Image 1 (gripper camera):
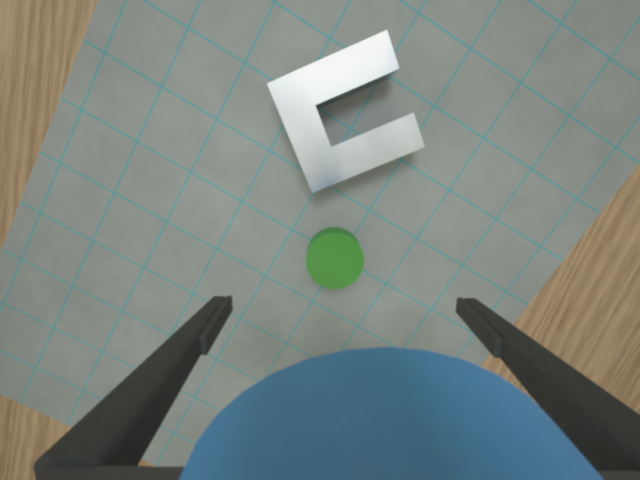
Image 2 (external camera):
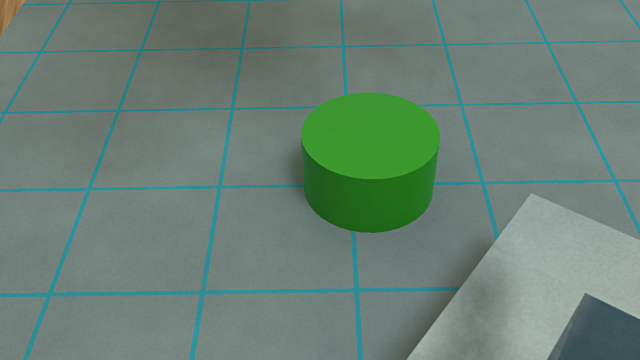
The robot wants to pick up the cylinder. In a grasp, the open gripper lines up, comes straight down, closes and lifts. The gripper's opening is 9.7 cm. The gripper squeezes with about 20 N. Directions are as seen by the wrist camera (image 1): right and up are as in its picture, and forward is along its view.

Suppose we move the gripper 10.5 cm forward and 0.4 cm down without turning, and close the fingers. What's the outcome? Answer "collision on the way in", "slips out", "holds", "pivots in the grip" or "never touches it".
slips out
